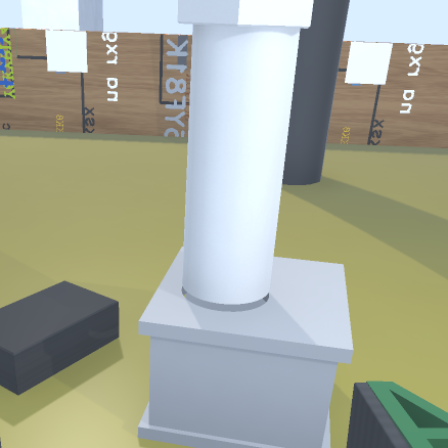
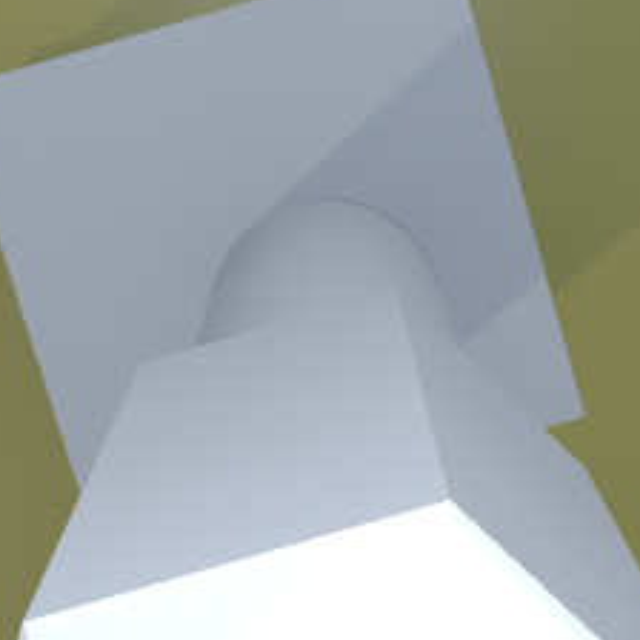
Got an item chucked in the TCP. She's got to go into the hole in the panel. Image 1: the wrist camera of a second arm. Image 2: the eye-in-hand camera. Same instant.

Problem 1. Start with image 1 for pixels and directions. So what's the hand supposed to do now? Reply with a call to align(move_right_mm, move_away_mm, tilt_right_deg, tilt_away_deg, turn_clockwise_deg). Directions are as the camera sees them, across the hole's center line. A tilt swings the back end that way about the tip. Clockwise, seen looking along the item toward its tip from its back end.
align(0.0, 0.0, 0, 0, 0)
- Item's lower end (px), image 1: [225, 284]
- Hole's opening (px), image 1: [225, 291]
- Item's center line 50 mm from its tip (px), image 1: [236, 143]
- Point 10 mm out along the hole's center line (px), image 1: [227, 266]
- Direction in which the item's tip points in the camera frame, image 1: [-0.03, 0.89, 0.45]
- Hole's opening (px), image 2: [326, 312]
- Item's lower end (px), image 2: [326, 316]
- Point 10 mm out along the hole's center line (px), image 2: [326, 328]
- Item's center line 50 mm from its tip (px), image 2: [329, 420]
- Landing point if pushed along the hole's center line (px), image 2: [326, 312]
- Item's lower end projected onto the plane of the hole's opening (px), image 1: [225, 291]
